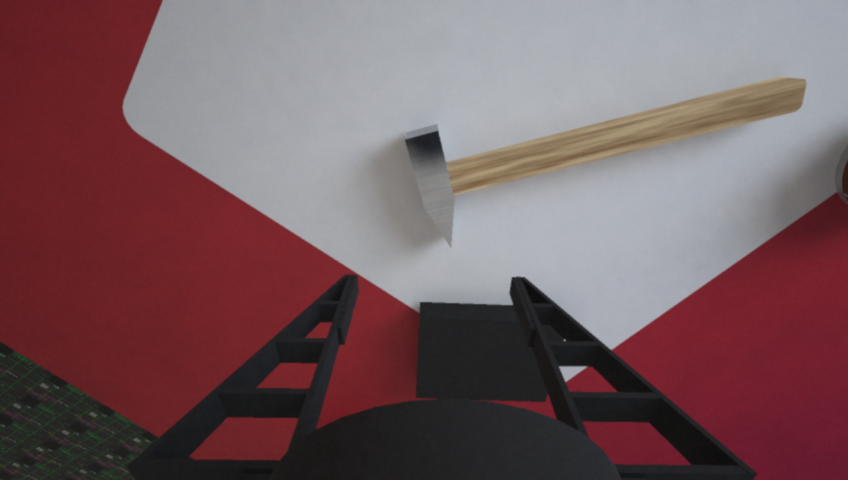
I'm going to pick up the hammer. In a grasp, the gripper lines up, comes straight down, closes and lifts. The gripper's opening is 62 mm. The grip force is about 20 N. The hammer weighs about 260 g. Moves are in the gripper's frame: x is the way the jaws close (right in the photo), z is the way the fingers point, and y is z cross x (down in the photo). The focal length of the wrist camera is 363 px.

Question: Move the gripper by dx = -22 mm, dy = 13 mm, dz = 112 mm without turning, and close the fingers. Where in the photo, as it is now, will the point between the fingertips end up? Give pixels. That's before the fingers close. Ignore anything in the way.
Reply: [399, 206]

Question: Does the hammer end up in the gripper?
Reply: No.
